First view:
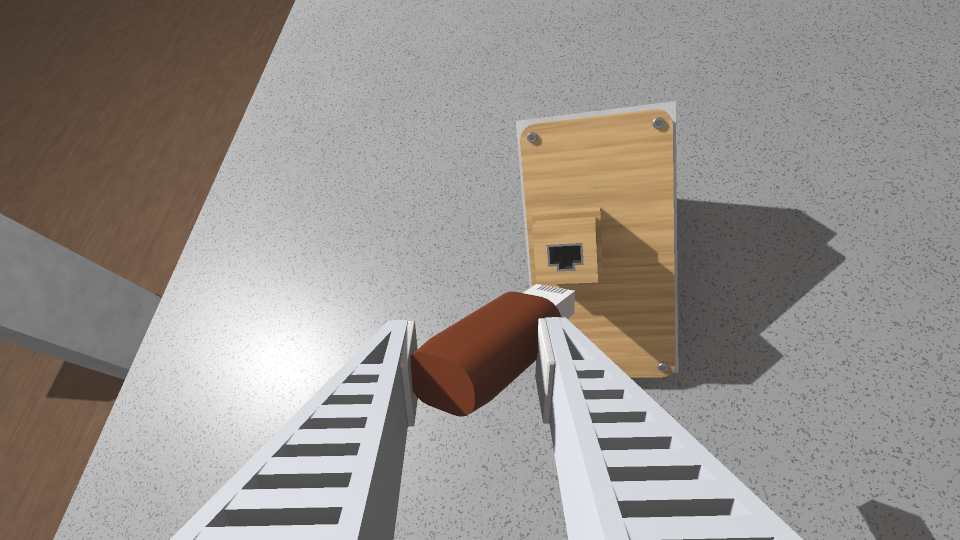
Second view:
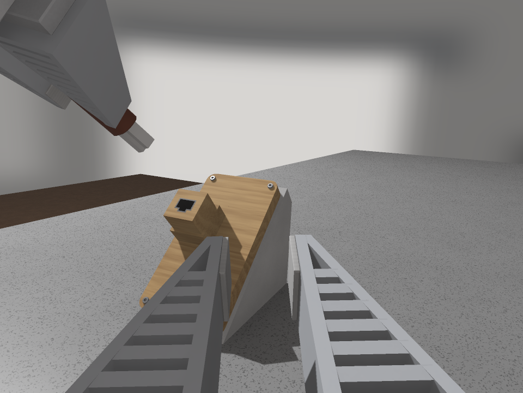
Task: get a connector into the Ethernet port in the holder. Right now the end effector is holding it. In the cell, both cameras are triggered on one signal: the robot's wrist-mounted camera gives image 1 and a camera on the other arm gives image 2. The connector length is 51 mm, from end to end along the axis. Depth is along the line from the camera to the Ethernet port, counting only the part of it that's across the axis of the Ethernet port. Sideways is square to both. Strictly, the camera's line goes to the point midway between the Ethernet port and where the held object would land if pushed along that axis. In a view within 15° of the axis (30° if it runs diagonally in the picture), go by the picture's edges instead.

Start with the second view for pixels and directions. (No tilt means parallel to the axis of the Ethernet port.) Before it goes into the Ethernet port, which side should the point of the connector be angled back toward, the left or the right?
It should be angled back toward the left.
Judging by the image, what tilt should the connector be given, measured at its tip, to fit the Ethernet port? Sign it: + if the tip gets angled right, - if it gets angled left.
-14°
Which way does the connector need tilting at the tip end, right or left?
Left
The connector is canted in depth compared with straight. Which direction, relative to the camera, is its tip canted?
Toward the camera
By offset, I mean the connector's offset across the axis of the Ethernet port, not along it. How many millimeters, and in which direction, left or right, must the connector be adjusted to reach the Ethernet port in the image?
1 mm, left
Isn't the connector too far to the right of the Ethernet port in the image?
Yes
